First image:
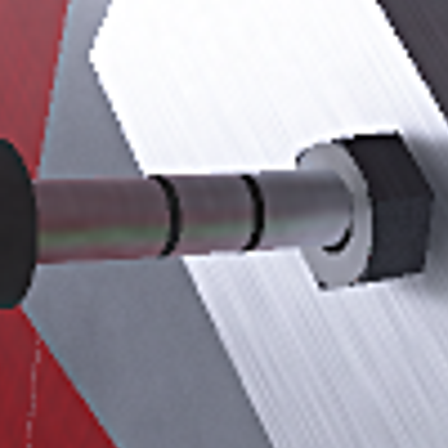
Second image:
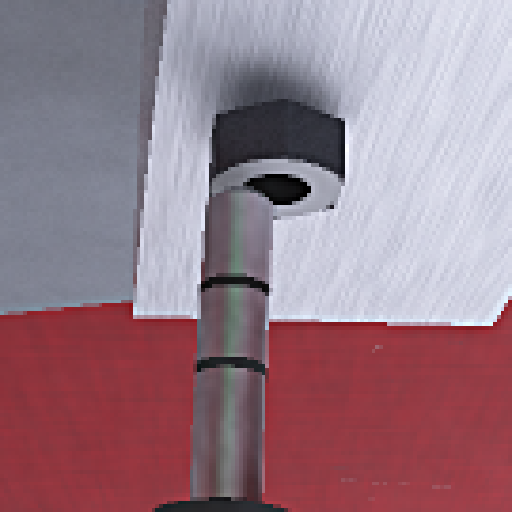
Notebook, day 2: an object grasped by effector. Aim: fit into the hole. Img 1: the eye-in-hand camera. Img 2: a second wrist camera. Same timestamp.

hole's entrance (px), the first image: (330, 214)
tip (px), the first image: (337, 206)
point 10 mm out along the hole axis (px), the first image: (227, 227)
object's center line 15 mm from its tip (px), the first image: (177, 215)
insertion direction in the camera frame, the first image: [0.82, 0.00, 0.58]
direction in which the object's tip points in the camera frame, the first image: [0.81, 0.06, 0.59]
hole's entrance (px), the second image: (276, 189)
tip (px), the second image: (240, 196)
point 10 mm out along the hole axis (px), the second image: (276, 288)
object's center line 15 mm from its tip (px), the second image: (231, 351)
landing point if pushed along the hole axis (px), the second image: (240, 180)
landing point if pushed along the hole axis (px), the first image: (354, 204)
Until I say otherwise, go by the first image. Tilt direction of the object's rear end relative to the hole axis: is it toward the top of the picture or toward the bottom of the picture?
up
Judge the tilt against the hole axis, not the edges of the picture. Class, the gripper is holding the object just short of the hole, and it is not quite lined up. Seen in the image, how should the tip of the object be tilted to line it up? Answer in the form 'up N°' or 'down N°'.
up 3°
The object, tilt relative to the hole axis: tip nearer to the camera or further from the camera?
further
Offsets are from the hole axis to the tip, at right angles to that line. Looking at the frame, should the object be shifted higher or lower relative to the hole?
Lower
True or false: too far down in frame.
False
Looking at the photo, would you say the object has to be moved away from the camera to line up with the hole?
Yes
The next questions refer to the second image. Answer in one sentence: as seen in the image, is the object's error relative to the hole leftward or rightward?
Its error is leftward.
